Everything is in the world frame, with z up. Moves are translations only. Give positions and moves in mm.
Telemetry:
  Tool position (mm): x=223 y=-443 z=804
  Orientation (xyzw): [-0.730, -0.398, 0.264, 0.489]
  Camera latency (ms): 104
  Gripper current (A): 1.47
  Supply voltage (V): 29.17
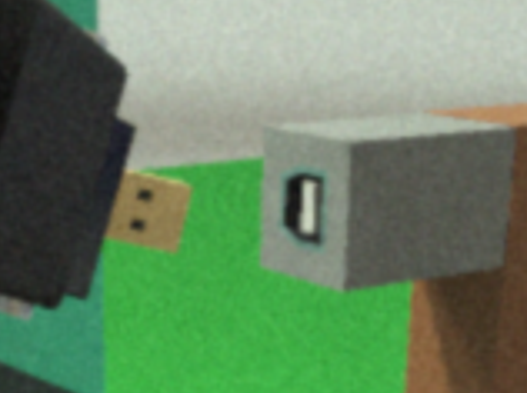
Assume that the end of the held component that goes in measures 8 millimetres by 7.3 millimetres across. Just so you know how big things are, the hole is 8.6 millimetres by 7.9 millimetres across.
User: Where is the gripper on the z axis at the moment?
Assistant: 804
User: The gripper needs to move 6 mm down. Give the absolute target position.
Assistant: x=223 y=-443 z=798
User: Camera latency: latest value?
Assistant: 104 ms
